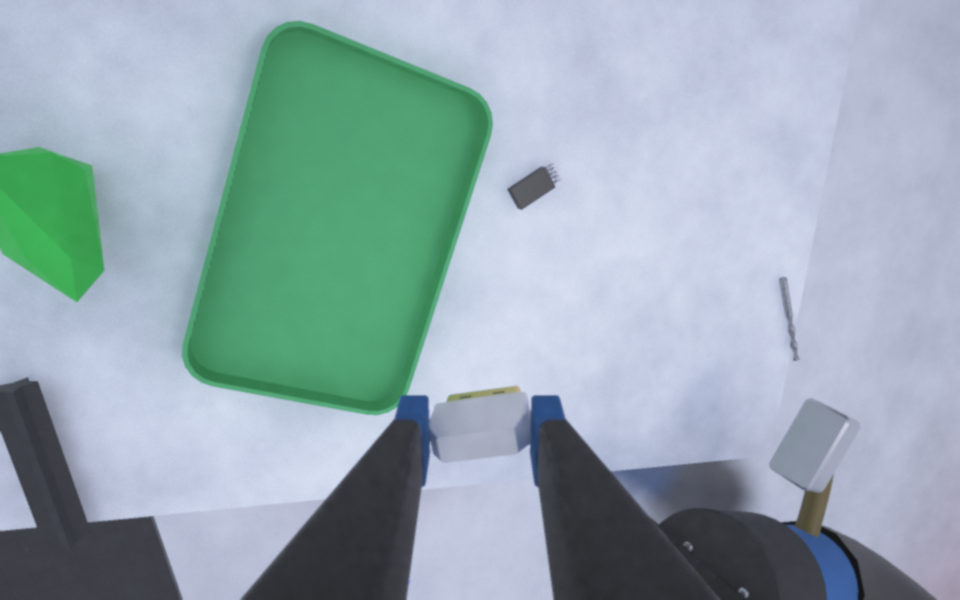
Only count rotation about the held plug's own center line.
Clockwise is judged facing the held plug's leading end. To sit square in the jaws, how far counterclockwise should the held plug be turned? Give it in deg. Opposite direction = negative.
10
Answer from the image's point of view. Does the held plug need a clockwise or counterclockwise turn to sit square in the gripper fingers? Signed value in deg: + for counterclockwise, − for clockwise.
-10
